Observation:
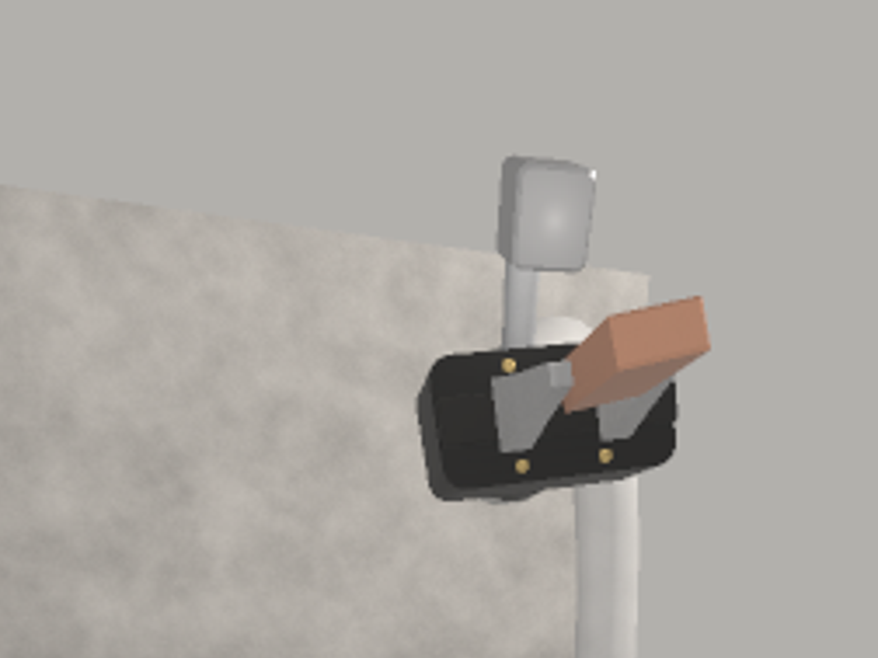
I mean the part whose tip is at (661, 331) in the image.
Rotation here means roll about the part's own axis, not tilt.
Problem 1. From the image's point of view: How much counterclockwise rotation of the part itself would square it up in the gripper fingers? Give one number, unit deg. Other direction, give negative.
-6
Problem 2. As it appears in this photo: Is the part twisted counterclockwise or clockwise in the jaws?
Counterclockwise
